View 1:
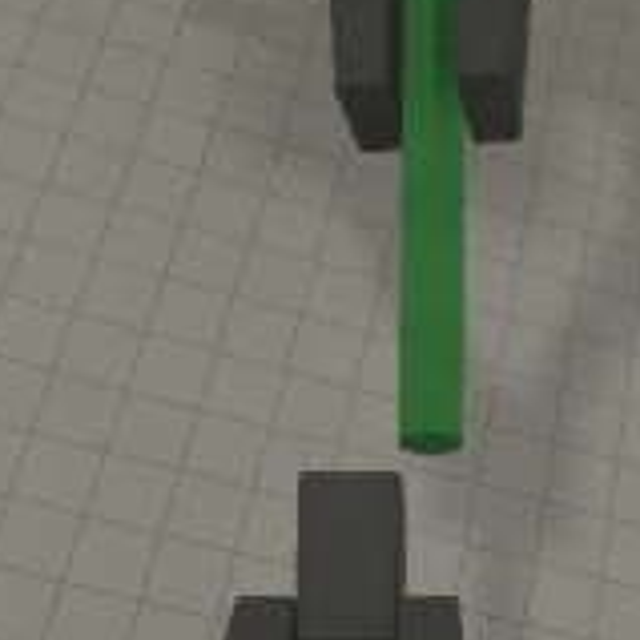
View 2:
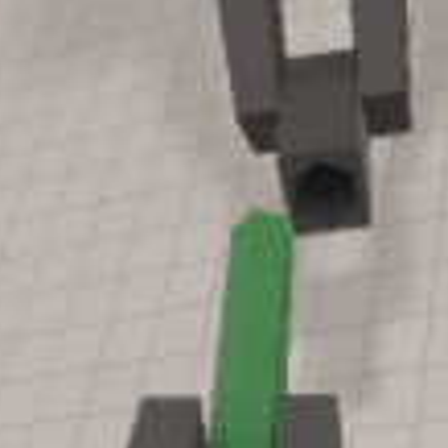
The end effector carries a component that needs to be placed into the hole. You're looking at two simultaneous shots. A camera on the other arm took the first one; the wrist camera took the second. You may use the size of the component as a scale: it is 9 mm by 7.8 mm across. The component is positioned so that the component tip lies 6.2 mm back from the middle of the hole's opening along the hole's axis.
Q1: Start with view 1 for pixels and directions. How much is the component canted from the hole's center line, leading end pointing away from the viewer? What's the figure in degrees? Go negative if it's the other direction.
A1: 0
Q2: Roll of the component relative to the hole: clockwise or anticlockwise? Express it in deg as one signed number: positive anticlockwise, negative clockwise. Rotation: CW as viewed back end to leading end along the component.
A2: 5
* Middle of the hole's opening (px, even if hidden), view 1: [354, 489]
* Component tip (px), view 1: [430, 444]
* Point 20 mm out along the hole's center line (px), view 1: [357, 334]
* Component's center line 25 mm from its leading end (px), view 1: [431, 256]
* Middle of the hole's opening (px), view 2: [324, 192]
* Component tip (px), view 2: [263, 234]
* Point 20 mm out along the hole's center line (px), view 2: [322, 276]
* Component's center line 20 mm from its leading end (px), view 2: [255, 323]
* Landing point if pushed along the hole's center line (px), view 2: [265, 210]
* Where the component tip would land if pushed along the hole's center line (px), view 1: [429, 493]
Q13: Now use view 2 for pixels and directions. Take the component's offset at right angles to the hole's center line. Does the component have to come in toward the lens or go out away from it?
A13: in
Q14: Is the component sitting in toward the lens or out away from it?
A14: out
